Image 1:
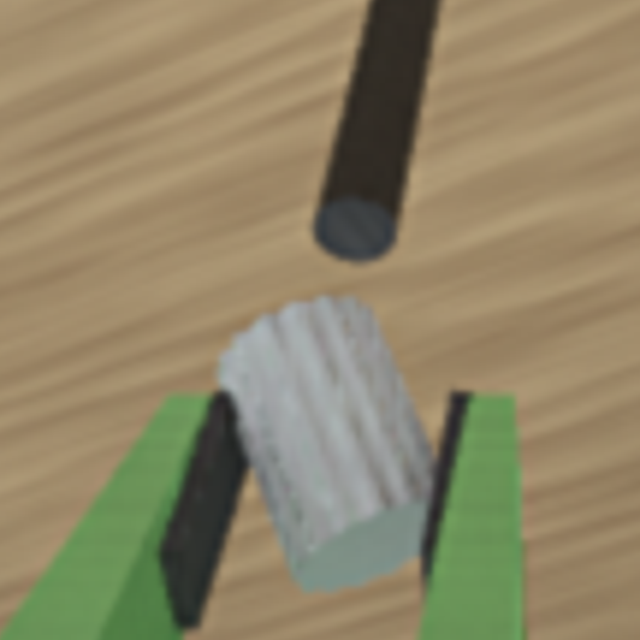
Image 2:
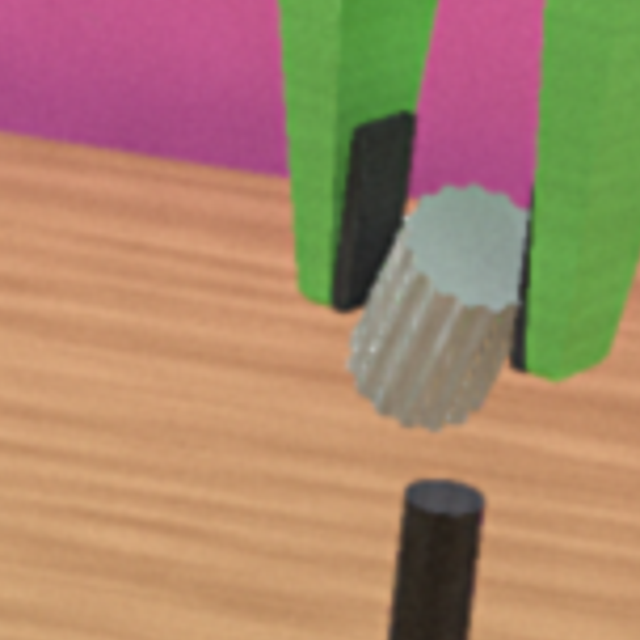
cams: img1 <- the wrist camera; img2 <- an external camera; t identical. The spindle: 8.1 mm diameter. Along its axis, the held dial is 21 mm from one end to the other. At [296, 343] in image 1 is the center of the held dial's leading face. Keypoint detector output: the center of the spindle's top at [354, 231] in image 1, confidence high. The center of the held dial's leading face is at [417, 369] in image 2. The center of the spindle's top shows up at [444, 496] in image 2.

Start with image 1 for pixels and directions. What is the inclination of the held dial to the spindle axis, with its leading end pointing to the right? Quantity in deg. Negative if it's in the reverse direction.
-30
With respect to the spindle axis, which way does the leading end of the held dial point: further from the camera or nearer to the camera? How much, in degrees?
12° nearer
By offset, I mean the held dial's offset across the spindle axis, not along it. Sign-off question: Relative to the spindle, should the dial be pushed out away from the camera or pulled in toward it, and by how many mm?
In toward the camera, 2.9 mm
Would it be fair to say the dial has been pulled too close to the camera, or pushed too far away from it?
pushed
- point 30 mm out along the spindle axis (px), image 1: [300, 478]
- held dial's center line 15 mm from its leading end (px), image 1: [354, 488]
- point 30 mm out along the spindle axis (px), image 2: [478, 208]
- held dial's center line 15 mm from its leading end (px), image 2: [461, 280]
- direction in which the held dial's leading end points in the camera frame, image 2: [-0.27, 0.65, 0.71]
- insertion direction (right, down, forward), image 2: [-0.10, 0.96, 0.27]
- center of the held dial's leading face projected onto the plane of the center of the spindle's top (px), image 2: [403, 490]
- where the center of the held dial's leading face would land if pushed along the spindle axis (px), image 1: [319, 247]
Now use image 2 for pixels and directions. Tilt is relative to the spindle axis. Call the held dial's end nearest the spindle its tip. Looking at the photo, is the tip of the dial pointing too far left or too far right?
It's pointing too far left.
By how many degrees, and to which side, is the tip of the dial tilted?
13° to the left
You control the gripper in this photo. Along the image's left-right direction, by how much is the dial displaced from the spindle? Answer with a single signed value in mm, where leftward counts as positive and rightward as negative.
+4.1 mm
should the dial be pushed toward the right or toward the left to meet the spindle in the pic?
toward the right
